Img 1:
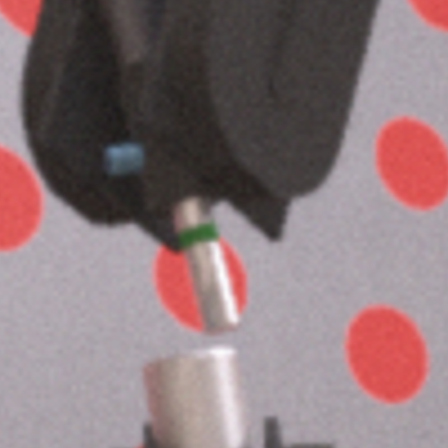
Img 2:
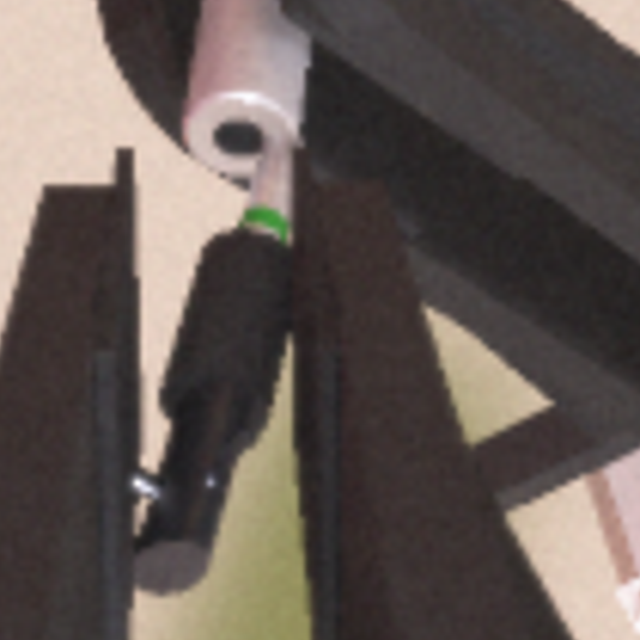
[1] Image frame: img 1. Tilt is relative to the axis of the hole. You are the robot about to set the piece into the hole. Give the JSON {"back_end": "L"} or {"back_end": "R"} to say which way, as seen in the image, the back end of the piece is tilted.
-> {"back_end": "L"}
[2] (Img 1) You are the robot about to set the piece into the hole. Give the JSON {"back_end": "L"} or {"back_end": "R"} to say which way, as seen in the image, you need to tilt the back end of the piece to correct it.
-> {"back_end": "R"}
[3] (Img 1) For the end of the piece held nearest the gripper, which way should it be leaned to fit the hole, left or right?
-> right
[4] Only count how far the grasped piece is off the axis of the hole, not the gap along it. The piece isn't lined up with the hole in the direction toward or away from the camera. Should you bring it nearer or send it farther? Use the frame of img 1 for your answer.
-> Farther
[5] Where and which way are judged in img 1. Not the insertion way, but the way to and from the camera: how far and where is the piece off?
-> 1.4 mm too close to the camera
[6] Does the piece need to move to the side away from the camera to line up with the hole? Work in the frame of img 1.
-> Yes
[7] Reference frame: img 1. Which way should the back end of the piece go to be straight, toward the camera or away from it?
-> Toward the camera, by 4.2°.
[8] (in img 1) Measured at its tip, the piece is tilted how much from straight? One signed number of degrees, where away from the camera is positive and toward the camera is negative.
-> -4.2°
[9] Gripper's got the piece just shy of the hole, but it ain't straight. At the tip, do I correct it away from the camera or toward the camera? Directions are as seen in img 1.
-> Away
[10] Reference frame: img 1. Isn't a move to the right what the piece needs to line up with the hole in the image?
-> No
